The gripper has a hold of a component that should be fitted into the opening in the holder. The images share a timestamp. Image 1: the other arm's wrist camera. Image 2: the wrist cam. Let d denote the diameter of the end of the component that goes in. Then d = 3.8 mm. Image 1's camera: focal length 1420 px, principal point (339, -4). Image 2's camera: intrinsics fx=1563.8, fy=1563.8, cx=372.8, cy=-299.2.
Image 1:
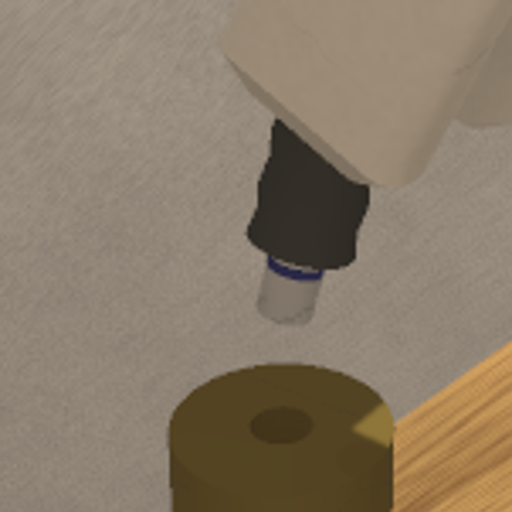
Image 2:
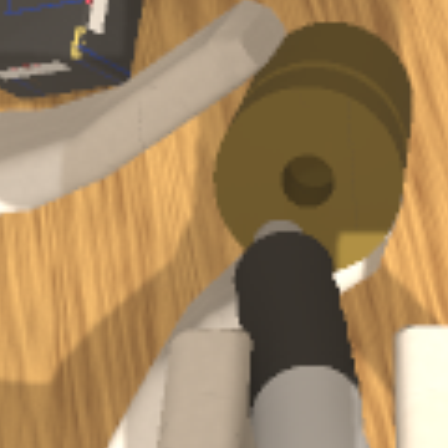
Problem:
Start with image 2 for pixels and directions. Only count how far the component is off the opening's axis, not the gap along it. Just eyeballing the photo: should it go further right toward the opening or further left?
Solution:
It should go further right.
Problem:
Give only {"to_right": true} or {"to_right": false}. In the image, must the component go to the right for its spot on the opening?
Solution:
{"to_right": true}
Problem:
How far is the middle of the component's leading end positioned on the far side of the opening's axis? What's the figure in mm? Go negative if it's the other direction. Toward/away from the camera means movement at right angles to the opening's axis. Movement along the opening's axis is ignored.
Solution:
1.6
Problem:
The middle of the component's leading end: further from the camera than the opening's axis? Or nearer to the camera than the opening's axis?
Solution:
Further
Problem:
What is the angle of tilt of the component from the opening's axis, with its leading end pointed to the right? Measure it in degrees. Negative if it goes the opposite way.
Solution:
-13.7
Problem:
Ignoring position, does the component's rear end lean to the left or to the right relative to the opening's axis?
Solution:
Right
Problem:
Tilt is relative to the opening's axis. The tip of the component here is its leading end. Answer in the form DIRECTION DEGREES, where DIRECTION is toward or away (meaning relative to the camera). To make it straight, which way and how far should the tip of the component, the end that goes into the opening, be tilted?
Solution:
away 4.6
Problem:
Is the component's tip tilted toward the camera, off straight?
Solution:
Yes.
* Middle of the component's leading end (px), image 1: (283, 312)
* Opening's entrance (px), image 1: (281, 425)
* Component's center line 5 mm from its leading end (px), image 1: (301, 242)
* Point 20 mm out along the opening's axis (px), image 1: (277, 156)
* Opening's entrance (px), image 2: (308, 181)
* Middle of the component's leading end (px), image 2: (278, 242)
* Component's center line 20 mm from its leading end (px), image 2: (305, 406)
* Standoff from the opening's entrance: 9.7 mm
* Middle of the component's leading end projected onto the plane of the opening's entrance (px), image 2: (293, 196)
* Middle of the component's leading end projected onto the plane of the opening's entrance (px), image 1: (285, 440)
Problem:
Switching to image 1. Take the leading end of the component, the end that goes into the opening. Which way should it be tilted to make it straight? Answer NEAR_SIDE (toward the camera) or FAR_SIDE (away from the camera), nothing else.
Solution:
FAR_SIDE
